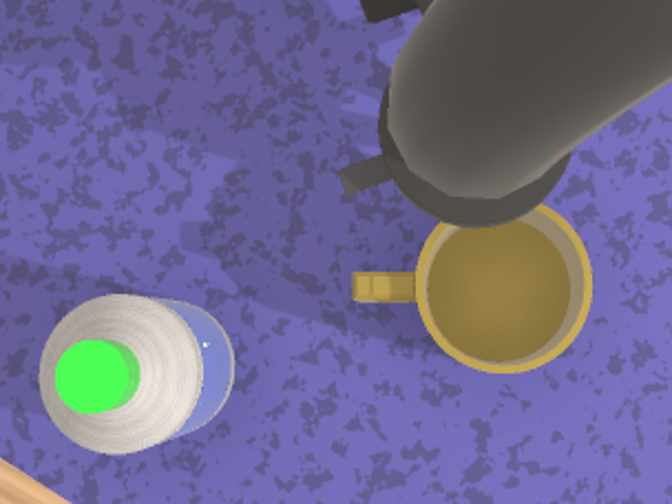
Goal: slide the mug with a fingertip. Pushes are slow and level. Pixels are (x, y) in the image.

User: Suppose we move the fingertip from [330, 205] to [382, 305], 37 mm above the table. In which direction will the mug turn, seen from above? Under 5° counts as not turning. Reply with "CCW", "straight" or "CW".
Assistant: CCW
